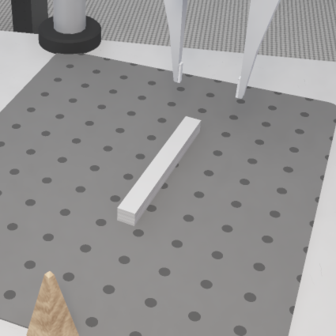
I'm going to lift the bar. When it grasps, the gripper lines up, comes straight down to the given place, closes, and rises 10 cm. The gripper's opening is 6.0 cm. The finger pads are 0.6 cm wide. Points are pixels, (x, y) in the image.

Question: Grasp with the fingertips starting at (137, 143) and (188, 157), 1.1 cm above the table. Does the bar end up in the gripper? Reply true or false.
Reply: true
